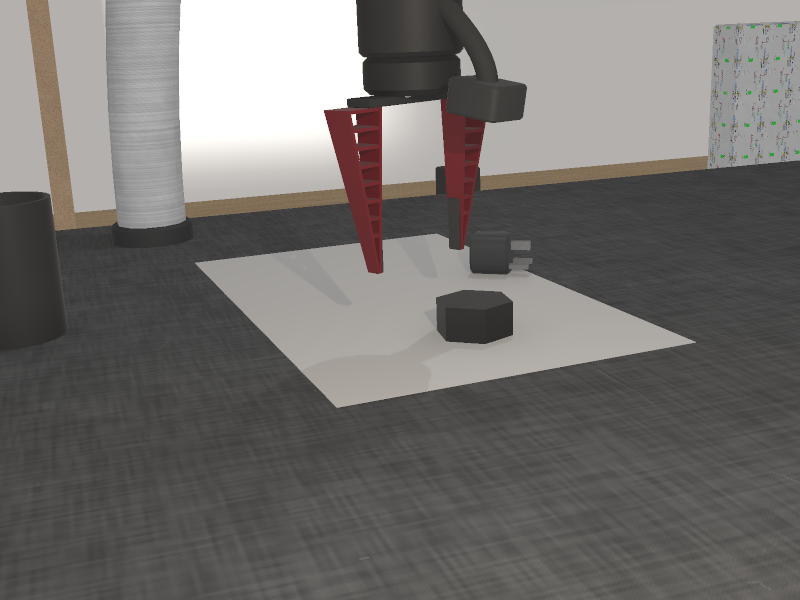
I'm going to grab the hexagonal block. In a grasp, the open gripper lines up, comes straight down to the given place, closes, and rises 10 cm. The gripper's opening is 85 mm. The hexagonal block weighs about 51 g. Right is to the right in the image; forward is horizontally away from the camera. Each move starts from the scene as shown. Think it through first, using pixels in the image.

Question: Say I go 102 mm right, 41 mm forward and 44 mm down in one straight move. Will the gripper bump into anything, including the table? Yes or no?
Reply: Path of the gripper's tip: (417, 260) to (547, 297)
Height above the table: 53 mm to 9 mm
After 75 mm, a finger hits the hexagonal block at (461, 295).
Answer: Yes

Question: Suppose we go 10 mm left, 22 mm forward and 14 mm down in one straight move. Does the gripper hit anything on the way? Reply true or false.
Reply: Path of the gripper's tip: (417, 260) to (404, 271)
Height above the table: 53 mm to 40 mm
Nothing is in the way.
Answer: false

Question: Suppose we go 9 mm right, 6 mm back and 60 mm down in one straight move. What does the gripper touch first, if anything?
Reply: Path of the gripper's tip: (417, 260) to (433, 339)
Height above the table: 53 mm to -7 mm
After 55 mm, a finger hits the table at (397, 346).
Answer: The table

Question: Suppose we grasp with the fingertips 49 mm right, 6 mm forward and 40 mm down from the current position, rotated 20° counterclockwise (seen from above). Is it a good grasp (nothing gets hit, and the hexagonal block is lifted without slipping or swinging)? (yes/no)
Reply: Open fingertips: (466, 322) and (500, 292)
Their height above the table: 14 mm
Way in: a finger hits the hexagonal block at (459, 307).
Answer: no

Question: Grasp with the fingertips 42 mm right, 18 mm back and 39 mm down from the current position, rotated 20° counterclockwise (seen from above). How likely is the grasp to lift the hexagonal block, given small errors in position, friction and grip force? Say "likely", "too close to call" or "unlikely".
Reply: Open fingertips: (459, 332) and (494, 300)
Their height above the table: 14 mm
Way in: clear.
The fingers overlap it by 11 mm from their tips.
Width at the pads: 50 mm
Once gripped, the pads press on it head-on.
Weight: about 51 g
Center of mass: (474, 316), 4 mm horizontally from the middle of where it's gripped
The pads can hold that.
Answer: likely
